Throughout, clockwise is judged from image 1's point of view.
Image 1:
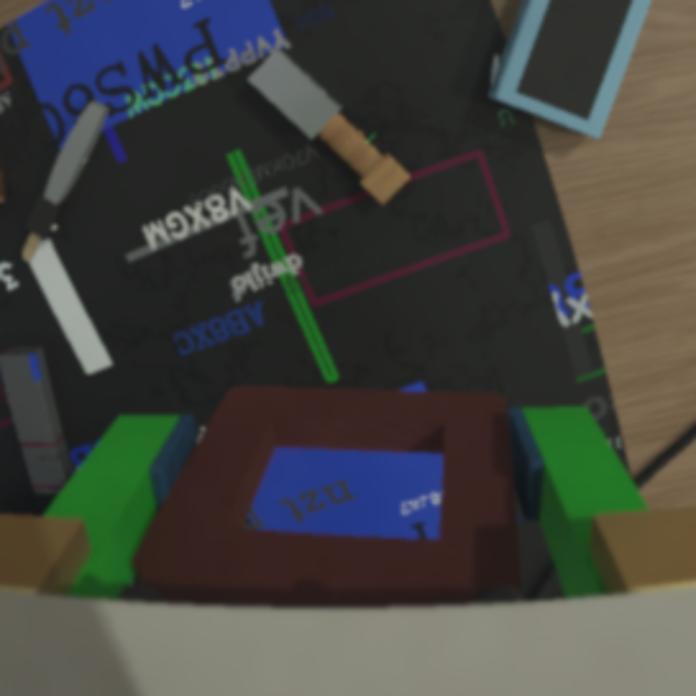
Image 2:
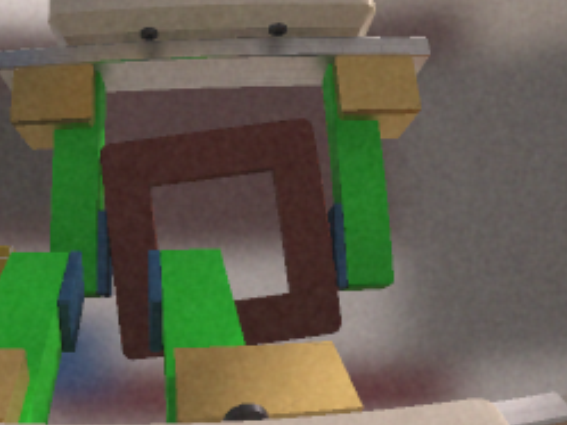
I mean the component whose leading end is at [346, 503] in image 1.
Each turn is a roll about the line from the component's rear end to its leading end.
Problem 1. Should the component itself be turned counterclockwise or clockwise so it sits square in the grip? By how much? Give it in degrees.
Counterclockwise, 6°

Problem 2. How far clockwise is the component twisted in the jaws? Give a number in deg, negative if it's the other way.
6
